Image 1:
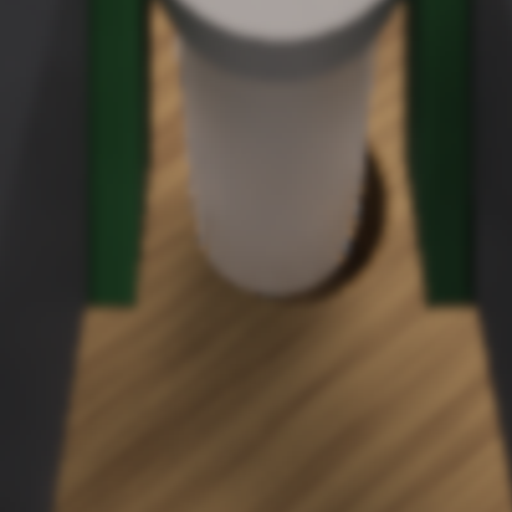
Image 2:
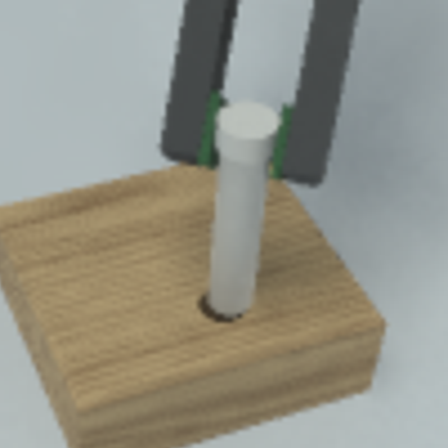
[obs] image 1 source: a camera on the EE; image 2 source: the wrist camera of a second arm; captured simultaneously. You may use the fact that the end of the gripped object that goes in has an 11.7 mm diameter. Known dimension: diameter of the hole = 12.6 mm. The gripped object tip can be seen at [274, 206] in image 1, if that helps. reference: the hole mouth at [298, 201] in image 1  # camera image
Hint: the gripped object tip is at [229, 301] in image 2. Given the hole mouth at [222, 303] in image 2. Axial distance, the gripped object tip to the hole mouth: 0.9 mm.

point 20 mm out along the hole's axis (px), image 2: [228, 246]
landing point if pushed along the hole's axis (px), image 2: [229, 303]
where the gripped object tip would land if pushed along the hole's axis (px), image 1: [274, 210]
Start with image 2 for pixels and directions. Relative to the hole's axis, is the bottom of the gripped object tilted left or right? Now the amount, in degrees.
0 degrees
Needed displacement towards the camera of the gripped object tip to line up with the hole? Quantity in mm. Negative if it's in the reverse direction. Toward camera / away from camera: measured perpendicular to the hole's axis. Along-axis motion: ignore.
0.4
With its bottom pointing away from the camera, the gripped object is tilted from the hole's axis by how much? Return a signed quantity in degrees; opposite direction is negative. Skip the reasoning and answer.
-1
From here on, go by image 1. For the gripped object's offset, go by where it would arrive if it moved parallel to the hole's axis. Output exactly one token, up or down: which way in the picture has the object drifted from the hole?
down
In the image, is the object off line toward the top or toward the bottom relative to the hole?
Toward the bottom
